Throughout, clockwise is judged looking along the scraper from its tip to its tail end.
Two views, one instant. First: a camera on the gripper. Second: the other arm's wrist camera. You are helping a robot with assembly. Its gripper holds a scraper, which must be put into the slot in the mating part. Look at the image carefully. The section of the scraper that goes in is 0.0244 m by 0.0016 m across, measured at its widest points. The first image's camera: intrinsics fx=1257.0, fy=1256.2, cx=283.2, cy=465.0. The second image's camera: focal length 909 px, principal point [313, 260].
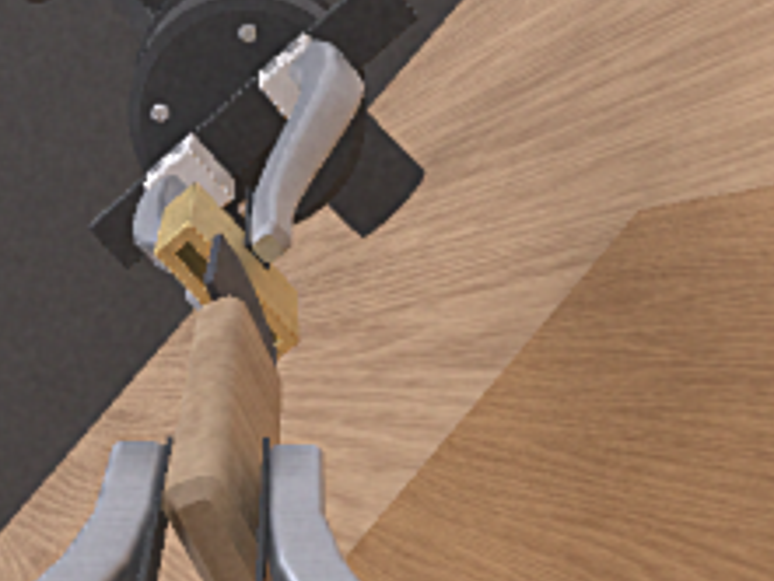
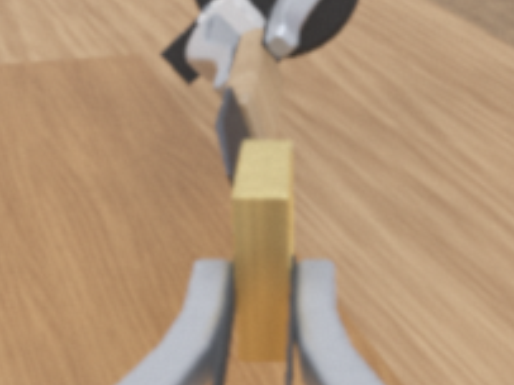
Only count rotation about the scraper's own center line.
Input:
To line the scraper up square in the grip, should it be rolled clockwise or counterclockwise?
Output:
Counterclockwise
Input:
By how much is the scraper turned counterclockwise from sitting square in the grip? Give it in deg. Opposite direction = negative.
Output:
-24
